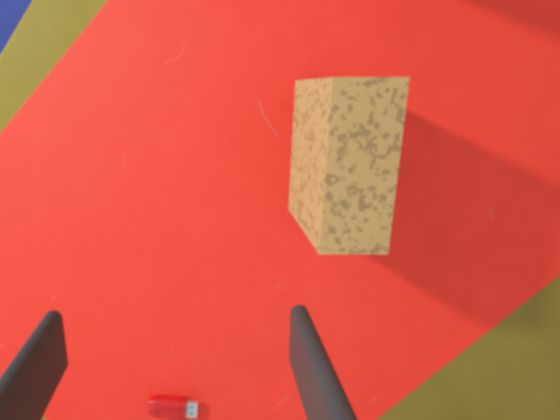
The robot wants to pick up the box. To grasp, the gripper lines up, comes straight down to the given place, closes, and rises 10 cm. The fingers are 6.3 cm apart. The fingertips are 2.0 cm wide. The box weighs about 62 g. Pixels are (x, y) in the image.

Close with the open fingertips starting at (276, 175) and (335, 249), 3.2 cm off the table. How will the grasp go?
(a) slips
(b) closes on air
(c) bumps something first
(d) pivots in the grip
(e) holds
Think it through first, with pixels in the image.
Way in: clear.
The fingers overlap it by 4.7 cm from their tips.
They meet a corner or a slope.
That's too steep for friction to hold.
Answer: a
